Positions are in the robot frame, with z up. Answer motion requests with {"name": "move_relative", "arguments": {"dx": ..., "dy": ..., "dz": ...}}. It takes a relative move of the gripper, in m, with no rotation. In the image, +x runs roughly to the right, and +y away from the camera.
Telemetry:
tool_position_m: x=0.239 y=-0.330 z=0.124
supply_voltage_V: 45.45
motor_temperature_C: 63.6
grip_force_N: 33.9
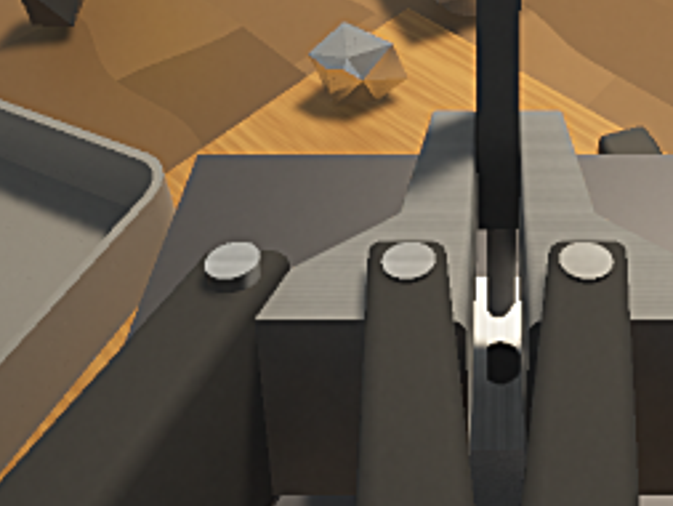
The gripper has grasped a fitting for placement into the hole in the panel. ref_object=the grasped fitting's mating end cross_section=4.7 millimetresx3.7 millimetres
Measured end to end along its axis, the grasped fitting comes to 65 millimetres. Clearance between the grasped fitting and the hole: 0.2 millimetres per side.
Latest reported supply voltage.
45.45 V

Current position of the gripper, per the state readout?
x=0.239 y=-0.330 z=0.124

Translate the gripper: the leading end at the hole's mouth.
{"name": "move_relative", "arguments": {"dx": 0.000, "dy": -0.004, "dz": -0.006}}
